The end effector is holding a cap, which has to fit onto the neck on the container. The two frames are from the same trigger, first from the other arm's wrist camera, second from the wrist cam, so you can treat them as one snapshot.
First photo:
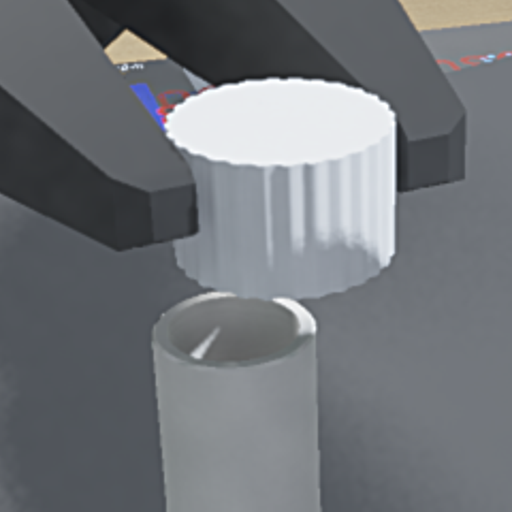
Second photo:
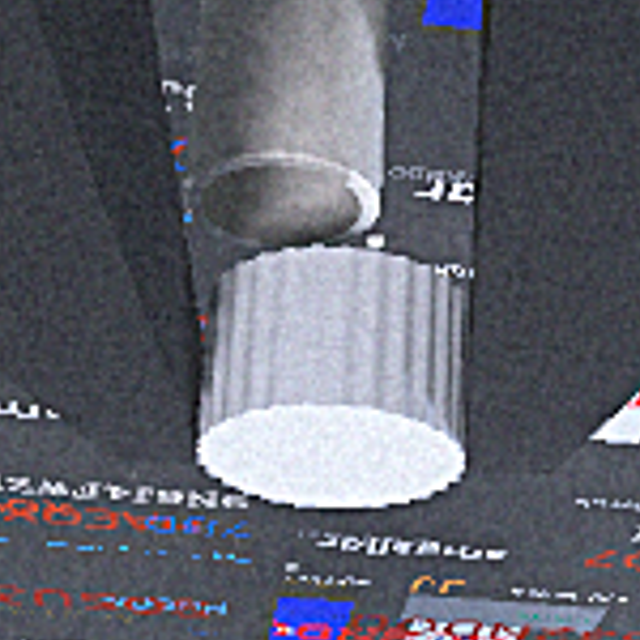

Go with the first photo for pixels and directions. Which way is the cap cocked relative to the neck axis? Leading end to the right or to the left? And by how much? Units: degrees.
0°
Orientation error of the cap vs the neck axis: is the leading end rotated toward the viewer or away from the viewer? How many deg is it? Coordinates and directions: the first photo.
0°
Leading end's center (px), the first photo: [284, 248]
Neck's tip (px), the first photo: [233, 327]
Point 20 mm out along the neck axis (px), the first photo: [222, 121]
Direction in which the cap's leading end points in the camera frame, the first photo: [0.01, 0.86, 0.50]
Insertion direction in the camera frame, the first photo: [0.00, 0.86, 0.50]
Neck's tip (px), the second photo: [281, 206]
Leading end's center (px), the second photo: [338, 308]
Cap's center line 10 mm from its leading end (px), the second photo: [332, 431]
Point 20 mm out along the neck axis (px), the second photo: [265, 450]
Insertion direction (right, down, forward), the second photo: [0.03, -0.93, 0.36]
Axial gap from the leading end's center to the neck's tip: 8 mm
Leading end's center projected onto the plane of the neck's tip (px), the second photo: [343, 217]
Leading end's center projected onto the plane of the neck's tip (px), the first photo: [287, 323]
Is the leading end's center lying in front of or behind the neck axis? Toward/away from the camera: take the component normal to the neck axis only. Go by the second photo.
Behind
